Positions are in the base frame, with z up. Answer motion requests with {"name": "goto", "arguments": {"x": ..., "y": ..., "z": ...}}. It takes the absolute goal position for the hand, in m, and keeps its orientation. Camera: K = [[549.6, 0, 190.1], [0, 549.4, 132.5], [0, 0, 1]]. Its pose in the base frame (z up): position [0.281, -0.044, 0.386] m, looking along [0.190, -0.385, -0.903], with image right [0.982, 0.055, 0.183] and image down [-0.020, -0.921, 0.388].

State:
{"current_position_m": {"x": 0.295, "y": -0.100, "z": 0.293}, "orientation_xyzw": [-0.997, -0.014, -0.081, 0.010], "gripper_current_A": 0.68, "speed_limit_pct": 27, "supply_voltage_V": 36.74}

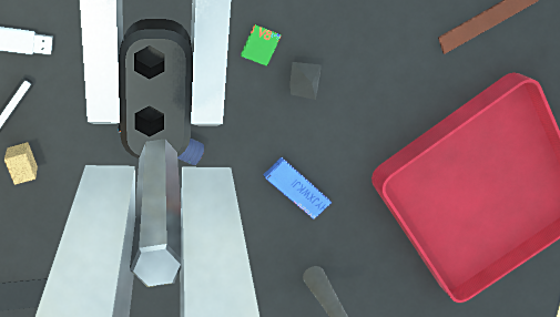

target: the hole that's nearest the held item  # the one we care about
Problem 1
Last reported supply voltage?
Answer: 36.74 V
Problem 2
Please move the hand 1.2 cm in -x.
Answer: {"name": "goto", "arguments": {"x": 0.283, "y": -0.100, "z": 0.293}}
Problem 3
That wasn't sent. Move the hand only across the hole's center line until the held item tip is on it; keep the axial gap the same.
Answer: {"name": "goto", "arguments": {"x": 0.292, "y": -0.101, "z": 0.293}}
